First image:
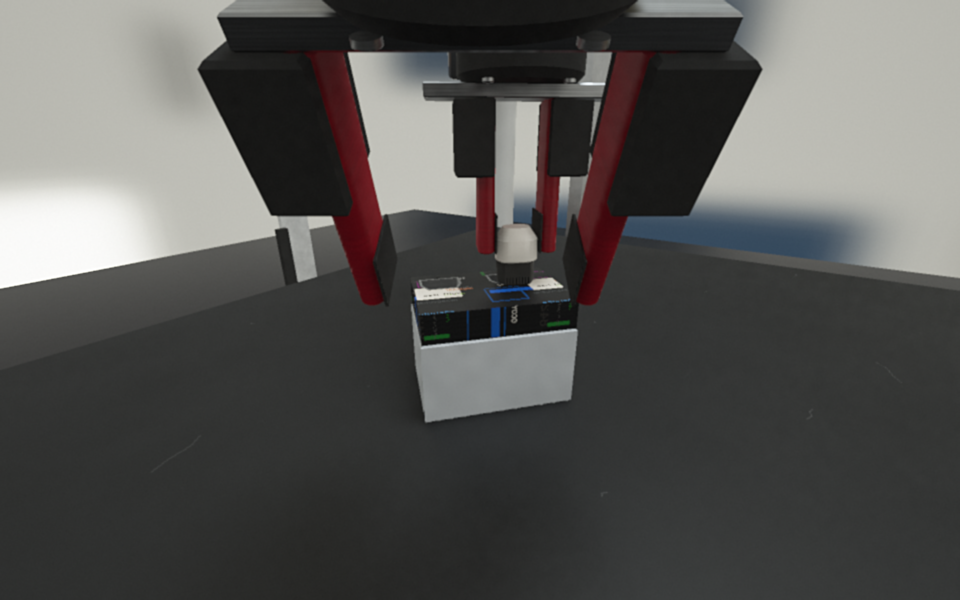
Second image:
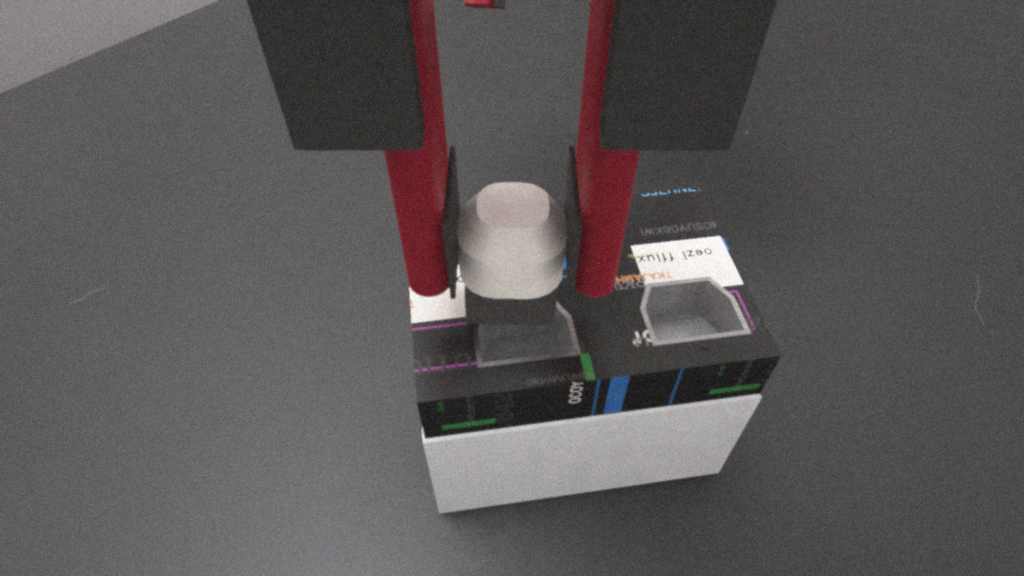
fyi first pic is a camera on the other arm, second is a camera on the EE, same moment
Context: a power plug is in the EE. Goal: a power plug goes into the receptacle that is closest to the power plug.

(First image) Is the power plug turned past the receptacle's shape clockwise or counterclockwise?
clockwise
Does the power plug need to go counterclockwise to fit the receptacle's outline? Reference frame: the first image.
Yes
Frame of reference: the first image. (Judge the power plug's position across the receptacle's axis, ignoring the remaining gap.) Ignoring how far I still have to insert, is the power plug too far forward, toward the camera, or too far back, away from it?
It's too far forward.
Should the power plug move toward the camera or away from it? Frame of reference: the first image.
away
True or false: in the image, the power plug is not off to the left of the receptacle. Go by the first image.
True
